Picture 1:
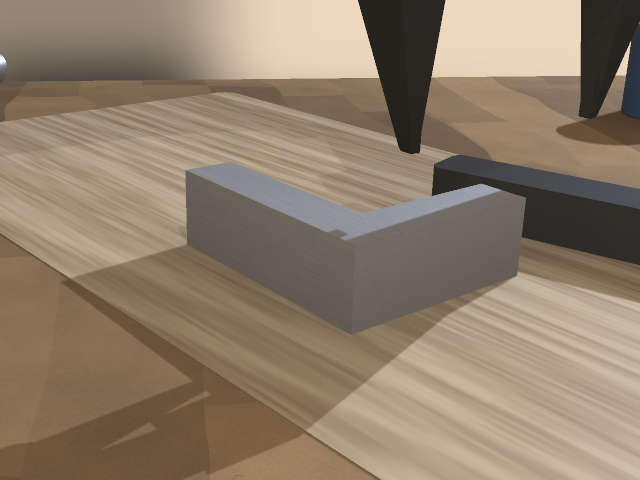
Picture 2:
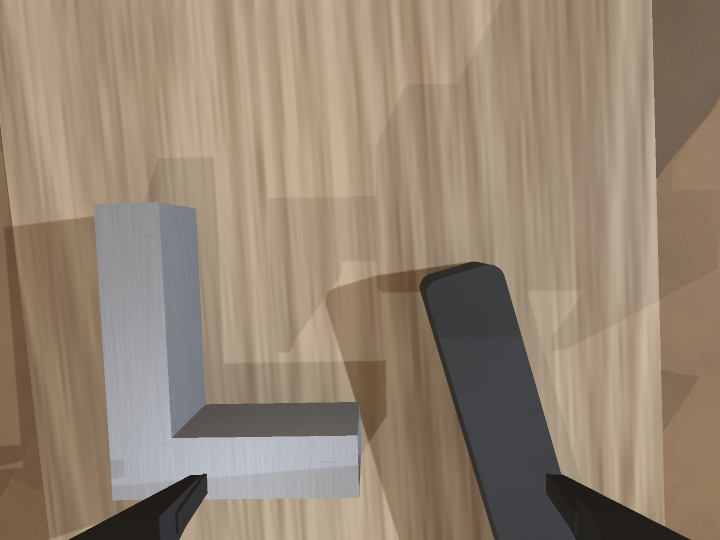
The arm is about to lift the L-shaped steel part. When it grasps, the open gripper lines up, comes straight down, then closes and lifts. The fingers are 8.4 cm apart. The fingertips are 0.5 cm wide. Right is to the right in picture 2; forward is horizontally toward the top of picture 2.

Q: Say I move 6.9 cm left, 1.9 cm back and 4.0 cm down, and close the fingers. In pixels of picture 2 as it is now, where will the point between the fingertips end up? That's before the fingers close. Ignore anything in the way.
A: (172, 471)

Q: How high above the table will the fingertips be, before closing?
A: 0.5 cm

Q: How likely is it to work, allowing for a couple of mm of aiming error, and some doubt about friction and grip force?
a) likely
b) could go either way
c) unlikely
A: c

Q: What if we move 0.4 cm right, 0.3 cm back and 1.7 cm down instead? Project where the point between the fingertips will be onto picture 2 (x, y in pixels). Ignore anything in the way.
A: (387, 460)

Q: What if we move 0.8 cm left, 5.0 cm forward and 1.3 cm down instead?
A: (344, 276)
